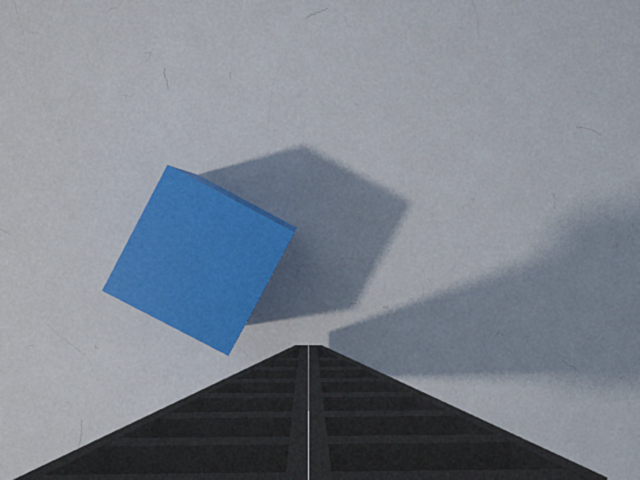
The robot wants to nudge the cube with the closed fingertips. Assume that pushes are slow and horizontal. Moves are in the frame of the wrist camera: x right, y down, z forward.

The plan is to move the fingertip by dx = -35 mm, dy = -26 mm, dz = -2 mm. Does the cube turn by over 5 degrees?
Yes.

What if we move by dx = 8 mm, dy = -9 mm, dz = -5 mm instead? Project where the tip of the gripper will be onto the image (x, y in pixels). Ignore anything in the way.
(336, 341)

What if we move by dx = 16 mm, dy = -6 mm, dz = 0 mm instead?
(360, 348)
